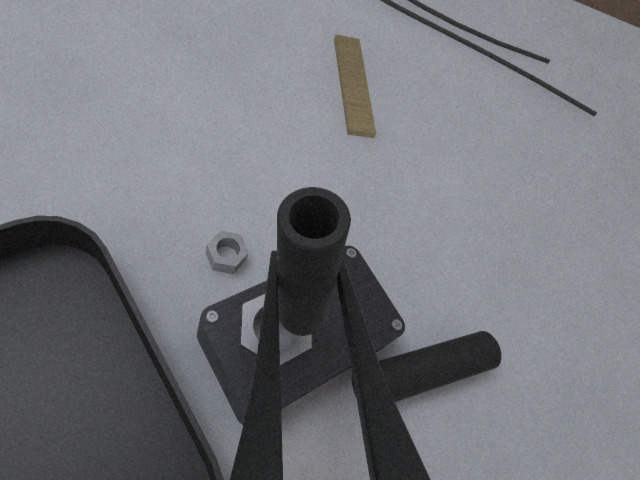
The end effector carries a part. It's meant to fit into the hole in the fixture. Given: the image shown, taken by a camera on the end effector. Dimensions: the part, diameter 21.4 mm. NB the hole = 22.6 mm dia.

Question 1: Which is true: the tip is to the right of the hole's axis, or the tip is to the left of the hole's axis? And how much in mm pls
Right, 7.3 mm

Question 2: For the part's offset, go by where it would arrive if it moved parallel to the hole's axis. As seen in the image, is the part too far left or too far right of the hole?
Too far right

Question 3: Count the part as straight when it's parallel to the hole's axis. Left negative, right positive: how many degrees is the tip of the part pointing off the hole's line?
12.3°

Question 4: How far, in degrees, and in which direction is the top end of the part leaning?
12.3° to the left

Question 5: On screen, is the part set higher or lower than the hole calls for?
higher

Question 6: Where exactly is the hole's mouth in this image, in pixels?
(277, 325)

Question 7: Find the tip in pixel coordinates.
(302, 311)

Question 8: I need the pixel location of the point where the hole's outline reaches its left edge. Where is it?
(253, 323)

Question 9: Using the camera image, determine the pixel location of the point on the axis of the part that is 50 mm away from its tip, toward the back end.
(308, 263)

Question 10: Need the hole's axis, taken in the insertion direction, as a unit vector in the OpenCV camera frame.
[-0.28, 0.46, 0.84]

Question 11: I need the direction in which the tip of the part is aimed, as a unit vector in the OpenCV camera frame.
[-0.07, 0.47, 0.88]

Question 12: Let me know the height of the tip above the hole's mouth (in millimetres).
18.6 mm

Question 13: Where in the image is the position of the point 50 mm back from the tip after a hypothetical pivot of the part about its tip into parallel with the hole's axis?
(338, 263)

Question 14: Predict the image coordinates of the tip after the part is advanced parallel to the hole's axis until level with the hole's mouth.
(292, 325)
